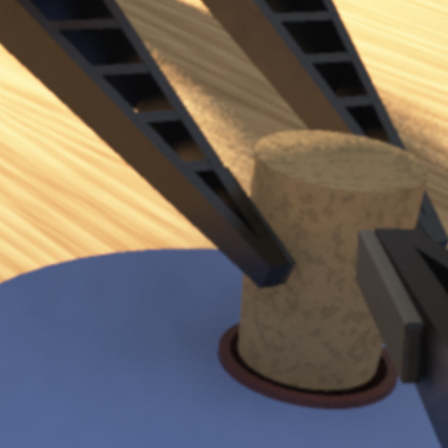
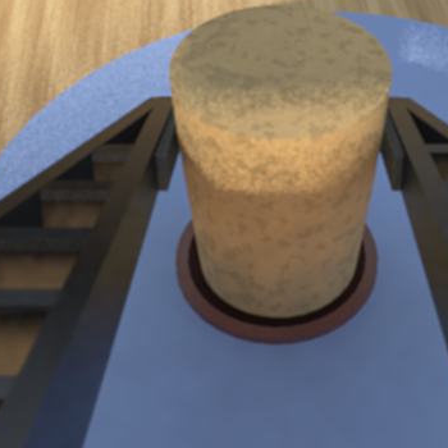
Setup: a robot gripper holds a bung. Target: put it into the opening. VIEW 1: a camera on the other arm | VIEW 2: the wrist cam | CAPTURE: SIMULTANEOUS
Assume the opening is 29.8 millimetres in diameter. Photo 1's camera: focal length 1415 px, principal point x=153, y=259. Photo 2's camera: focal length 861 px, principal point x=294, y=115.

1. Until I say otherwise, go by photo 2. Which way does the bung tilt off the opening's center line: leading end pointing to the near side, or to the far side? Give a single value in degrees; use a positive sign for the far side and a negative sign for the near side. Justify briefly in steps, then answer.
Leading end at x=278, y=253
30 mm back along its center line: x=280, y=115
If it were straight, that would be at x=279, y=115
The difference has a component of 0.0 px to the far side
At about 4.45 px/mm, that's 0.0 / 4.45 = 0.0 mm
Its tail end leans asin(0.0 / 30) = 0° that way
So: 0
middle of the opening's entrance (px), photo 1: x=308, y=356
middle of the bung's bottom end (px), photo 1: x=307, y=355
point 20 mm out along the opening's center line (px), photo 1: x=325, y=259
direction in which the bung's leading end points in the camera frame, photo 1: [-0.11, 0.91, 0.40]
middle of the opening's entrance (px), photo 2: x=277, y=253
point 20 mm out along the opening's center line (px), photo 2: x=277, y=166
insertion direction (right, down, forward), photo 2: [-0.02, 0.77, 0.64]
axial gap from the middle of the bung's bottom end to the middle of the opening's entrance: 0.2 mm
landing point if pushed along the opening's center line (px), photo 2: x=278, y=253
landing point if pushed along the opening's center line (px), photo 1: x=307, y=356

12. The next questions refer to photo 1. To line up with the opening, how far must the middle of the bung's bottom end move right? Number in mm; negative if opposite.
0.2
